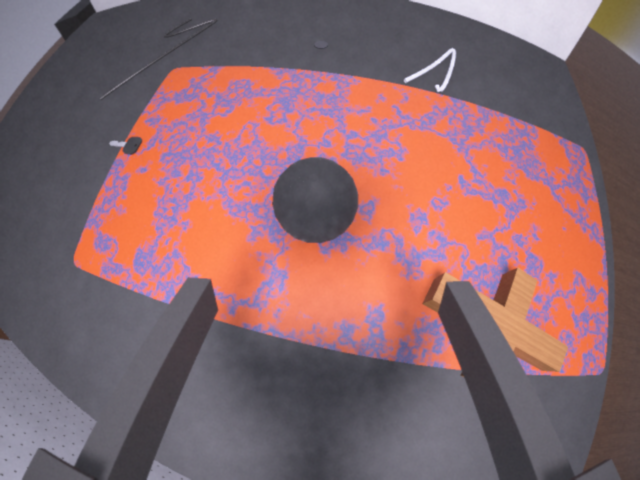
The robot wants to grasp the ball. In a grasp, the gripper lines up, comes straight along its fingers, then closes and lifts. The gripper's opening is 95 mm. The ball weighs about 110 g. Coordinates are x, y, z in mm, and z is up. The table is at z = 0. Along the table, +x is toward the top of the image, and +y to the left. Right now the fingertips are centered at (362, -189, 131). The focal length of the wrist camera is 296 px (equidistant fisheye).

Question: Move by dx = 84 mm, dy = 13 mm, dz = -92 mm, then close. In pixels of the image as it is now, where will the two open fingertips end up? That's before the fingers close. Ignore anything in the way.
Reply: (252, 207) and (371, 207)

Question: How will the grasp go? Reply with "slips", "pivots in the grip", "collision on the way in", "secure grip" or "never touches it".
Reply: secure grip
